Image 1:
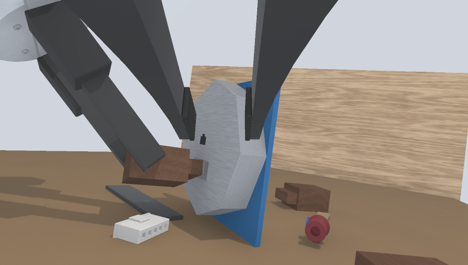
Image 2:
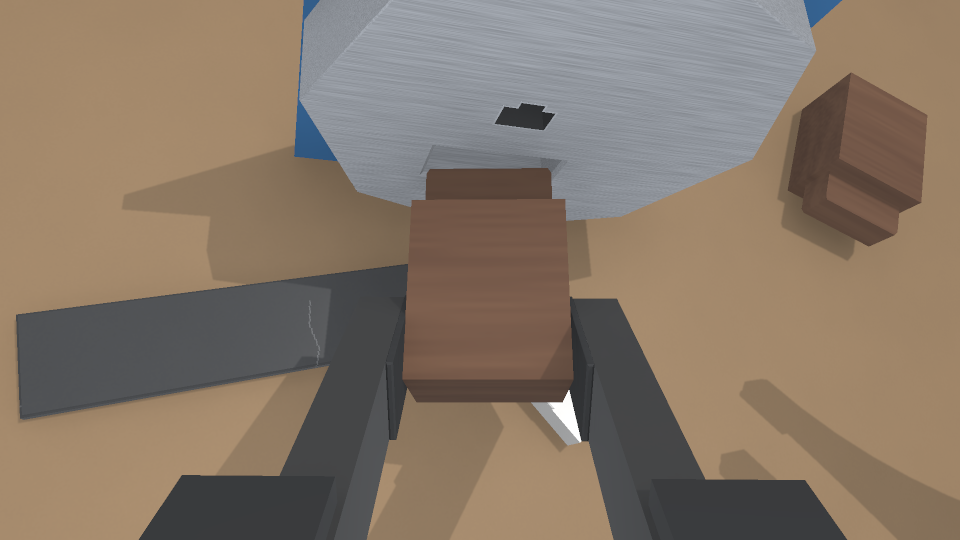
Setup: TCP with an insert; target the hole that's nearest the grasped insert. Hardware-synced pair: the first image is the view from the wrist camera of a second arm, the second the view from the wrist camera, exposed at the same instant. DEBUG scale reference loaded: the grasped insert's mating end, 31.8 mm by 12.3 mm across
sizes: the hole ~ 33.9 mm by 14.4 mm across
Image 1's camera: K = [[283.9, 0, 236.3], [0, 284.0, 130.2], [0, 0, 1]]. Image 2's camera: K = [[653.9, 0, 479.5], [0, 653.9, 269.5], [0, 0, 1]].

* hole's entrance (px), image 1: (199, 168)
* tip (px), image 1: (196, 170)
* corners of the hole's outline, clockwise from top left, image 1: (193, 157), (208, 162), (205, 180), (190, 173)
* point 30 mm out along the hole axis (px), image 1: (164, 165)
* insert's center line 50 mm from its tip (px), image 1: (135, 164)
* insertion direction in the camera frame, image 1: [0.86, 0.13, 0.50]
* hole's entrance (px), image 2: (492, 168)
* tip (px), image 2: (489, 179)
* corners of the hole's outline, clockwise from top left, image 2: (435, 147), (563, 162), (542, 187), (423, 174)
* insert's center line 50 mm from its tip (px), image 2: (488, 365)
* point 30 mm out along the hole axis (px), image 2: (497, 276)
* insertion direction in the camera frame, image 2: [-0.04, -0.94, 0.34]
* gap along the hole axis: 2.2 mm
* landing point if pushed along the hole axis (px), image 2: (488, 172)
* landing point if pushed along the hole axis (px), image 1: (198, 170)

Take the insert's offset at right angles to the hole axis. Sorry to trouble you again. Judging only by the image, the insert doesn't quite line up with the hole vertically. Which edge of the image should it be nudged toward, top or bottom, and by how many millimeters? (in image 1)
Top, 2.2 mm

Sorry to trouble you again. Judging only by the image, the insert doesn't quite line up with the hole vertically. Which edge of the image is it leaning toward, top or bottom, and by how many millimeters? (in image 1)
Bottom, 2.2 mm

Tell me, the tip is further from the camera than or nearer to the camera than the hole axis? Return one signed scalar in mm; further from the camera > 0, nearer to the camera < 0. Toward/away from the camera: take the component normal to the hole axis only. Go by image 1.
0.7

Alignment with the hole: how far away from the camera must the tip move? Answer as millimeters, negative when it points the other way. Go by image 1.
-0.7

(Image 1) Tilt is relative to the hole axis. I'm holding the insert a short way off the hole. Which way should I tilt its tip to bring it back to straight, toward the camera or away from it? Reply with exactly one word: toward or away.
away

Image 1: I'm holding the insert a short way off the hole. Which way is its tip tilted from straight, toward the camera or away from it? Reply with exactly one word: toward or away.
toward

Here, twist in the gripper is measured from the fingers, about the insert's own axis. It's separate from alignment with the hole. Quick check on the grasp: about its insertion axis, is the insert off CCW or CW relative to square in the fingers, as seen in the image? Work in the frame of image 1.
CCW

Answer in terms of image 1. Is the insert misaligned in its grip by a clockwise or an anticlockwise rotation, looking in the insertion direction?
Anticlockwise

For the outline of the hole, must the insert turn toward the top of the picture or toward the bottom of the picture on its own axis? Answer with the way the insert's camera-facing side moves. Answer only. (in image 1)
down

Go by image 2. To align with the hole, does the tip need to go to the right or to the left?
right
